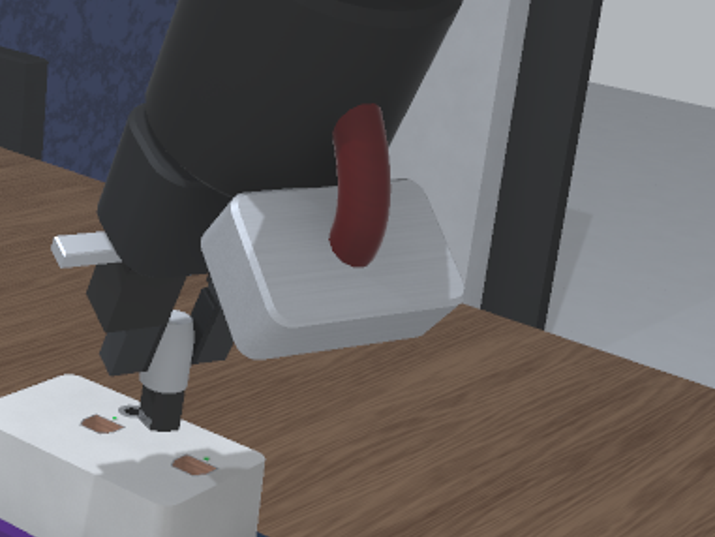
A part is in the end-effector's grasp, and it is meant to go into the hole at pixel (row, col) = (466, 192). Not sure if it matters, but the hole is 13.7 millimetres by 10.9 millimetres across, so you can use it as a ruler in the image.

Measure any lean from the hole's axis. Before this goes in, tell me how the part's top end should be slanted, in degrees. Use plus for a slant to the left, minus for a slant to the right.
+3°
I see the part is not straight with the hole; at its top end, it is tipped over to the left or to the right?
It is tipped to the right.
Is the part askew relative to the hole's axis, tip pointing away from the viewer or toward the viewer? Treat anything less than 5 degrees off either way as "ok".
ok
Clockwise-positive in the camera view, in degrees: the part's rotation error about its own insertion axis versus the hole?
22°
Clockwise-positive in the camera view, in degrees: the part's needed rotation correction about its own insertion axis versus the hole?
-22°
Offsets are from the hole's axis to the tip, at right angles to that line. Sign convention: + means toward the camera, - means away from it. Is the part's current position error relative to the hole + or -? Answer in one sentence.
The error is +.
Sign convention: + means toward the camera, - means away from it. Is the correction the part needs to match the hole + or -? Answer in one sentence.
The correction is -.
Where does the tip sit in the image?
(156, 423)
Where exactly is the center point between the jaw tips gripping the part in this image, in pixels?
(162, 357)
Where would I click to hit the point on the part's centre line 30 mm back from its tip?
(169, 342)
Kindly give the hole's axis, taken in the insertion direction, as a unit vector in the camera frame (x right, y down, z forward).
[-0.07, 0.95, 0.31]
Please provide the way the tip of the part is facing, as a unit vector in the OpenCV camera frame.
[-0.12, 0.94, 0.32]
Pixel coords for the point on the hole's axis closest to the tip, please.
(197, 416)
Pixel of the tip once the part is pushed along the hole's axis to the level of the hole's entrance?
(152, 474)
